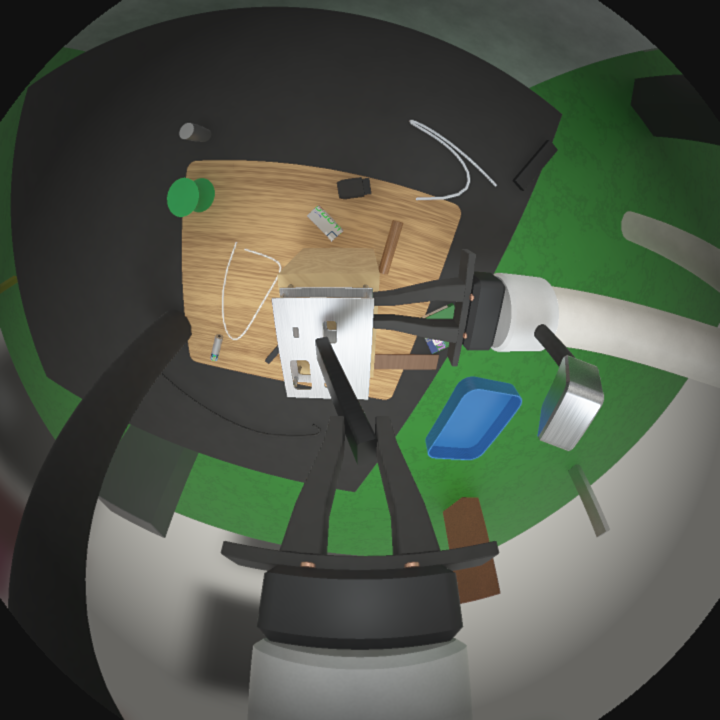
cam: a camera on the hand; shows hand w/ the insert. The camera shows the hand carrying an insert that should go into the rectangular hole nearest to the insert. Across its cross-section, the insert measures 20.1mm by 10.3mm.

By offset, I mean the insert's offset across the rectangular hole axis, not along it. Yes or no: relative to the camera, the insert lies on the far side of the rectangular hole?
Yes

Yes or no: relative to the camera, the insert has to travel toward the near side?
Yes

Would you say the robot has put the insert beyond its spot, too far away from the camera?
Yes

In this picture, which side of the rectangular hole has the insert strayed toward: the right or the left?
It has strayed toward the left.

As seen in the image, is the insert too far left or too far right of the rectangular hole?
Too far left

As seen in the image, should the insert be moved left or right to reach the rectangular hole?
Right

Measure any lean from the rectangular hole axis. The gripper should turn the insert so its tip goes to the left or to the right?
So the tip goes to the right.
